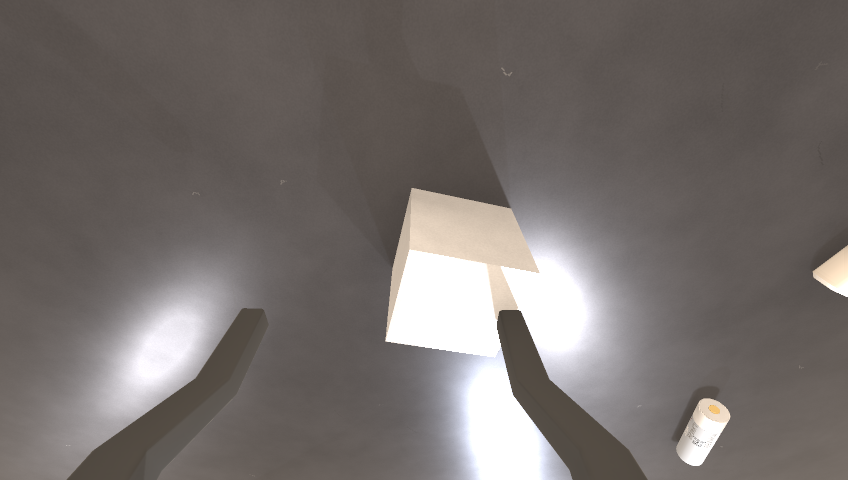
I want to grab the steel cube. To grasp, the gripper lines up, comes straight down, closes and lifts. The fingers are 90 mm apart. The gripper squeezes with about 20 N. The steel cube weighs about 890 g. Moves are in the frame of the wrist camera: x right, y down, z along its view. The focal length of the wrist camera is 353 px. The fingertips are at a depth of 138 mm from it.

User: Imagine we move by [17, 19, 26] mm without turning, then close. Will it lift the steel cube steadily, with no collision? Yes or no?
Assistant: No

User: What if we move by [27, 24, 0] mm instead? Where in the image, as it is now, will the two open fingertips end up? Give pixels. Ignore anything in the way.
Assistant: [336, 380] and [566, 381]

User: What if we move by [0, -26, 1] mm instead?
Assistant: [267, 249] and [497, 251]

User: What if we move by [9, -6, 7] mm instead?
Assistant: [296, 300] and [515, 301]

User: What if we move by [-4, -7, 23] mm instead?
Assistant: [281, 290] and [479, 291]
